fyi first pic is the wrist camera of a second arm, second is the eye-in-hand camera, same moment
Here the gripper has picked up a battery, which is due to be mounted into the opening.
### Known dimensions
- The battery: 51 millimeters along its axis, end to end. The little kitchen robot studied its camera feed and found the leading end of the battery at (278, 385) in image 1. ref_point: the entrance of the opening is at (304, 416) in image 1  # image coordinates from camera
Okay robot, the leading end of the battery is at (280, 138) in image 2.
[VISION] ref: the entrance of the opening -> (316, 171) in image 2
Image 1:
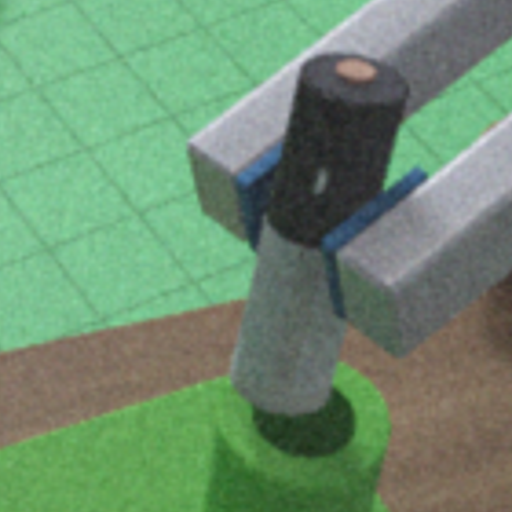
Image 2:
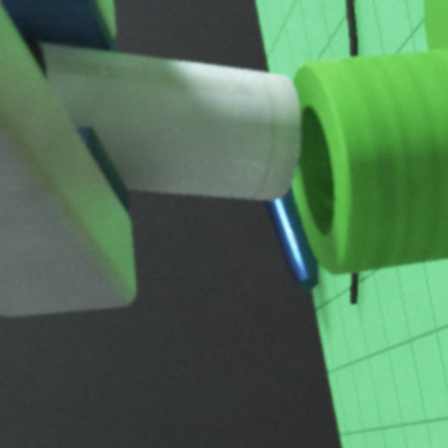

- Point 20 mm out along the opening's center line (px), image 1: (324, 323)
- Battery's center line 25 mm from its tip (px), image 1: (315, 239)
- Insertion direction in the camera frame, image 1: [-0.01, 0.66, 0.75]
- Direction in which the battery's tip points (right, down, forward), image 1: [-0.11, 0.80, 0.59]
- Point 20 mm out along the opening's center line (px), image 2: (142, 191)
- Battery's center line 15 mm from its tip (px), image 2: (153, 125)
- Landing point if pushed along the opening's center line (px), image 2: (305, 136)
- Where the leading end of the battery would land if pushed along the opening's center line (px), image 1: (276, 398)
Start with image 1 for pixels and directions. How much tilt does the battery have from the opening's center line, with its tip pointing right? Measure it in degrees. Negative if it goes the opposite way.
-2
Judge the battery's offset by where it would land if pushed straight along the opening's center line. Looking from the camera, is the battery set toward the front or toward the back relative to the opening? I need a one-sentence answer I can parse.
It is set toward the back.
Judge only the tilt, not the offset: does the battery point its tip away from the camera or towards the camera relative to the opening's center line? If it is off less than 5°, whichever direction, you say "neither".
Towards
